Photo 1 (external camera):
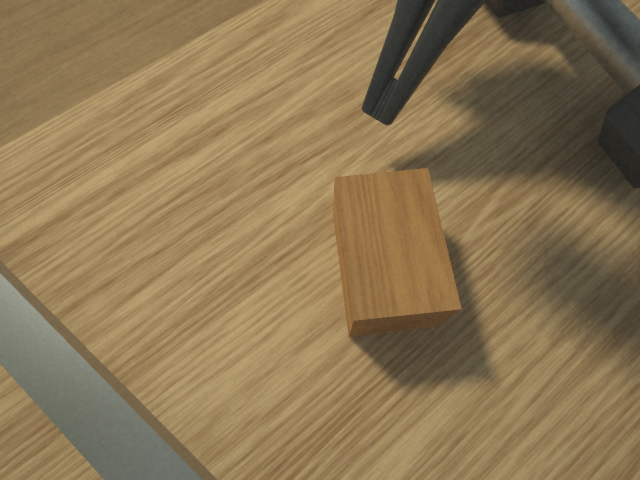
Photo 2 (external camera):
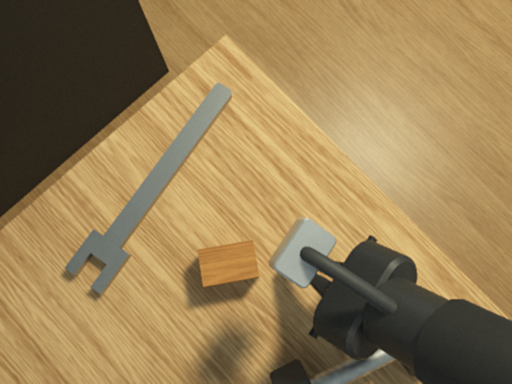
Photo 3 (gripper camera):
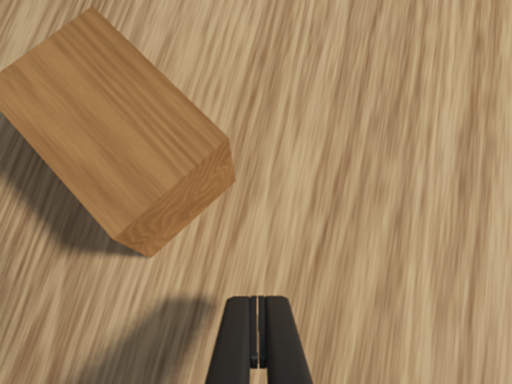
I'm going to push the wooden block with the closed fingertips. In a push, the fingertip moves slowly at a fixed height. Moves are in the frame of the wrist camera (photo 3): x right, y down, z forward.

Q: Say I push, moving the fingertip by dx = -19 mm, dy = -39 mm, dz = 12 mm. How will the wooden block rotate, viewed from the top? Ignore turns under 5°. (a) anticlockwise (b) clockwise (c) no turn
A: a

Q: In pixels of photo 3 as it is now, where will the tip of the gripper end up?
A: [195, 161]
